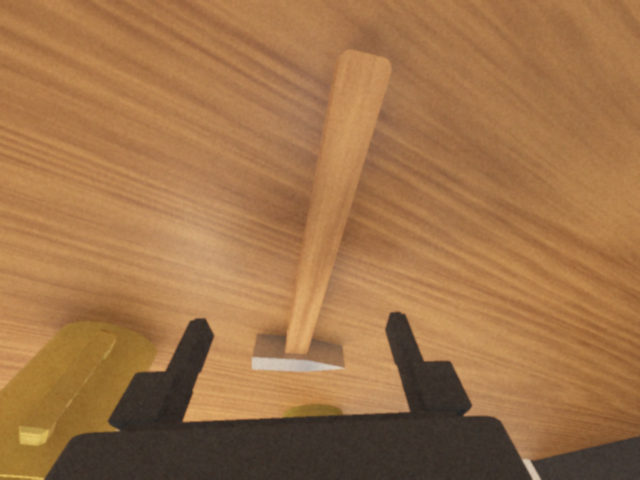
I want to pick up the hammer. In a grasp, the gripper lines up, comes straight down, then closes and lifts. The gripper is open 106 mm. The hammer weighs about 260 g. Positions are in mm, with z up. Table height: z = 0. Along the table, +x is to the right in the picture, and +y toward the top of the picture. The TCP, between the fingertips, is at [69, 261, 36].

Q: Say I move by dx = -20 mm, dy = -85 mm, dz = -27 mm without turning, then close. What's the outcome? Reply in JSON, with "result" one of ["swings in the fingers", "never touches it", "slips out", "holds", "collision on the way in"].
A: {"result": "collision on the way in"}
